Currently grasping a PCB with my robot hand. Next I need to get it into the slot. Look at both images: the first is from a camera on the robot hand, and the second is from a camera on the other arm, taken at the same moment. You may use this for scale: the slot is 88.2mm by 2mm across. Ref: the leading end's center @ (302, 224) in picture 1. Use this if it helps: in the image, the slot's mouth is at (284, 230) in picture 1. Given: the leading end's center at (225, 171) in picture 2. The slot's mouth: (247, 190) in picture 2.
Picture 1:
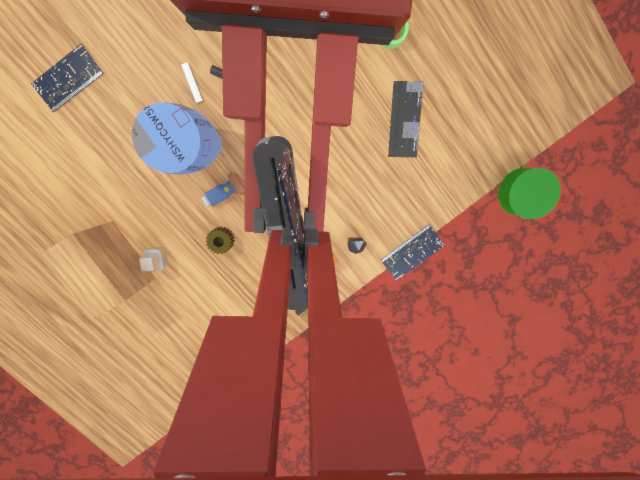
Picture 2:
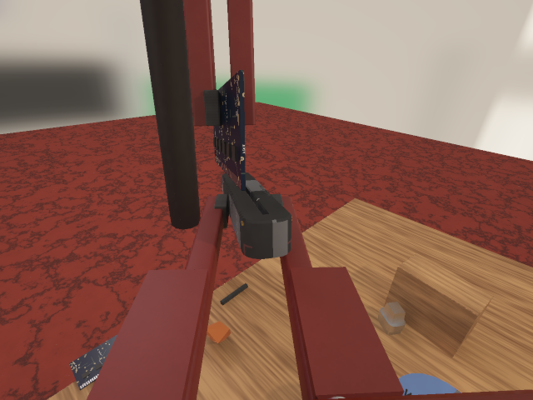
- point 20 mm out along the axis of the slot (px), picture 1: (282, 245)
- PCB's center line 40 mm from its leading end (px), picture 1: (299, 261)
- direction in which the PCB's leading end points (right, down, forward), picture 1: [-0.01, -0.46, 0.89]
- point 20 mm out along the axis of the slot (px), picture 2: (246, 154)
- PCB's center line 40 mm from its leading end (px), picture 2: (223, 89)
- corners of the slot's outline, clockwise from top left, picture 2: (236, 176), (239, 176), (266, 212), (261, 212)
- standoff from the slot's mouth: 12.5 mm
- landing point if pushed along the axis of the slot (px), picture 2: (227, 195)
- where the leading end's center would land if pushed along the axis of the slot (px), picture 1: (303, 216)
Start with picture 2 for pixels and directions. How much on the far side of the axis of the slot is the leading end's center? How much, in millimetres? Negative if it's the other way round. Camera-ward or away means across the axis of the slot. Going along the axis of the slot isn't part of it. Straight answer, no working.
-9.4
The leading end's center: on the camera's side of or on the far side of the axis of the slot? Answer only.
camera's side
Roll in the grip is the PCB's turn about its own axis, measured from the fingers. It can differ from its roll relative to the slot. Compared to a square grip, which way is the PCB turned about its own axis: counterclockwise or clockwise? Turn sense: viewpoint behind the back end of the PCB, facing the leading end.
counterclockwise
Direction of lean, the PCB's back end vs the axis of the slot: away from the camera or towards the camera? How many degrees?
0 degrees
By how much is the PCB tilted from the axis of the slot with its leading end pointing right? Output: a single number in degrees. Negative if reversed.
-2
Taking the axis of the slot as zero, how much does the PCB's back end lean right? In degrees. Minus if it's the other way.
2
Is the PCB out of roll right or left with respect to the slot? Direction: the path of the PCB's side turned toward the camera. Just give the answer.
right
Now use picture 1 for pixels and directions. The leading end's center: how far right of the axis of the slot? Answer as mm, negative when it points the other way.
10.4
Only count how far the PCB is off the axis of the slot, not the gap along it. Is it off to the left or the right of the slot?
right
